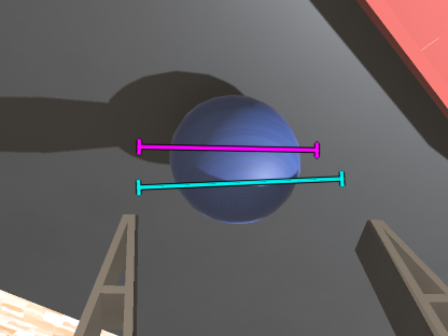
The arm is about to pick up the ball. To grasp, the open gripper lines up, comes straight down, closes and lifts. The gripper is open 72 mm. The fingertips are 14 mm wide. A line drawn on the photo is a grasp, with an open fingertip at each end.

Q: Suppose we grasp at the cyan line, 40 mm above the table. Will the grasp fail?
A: No.
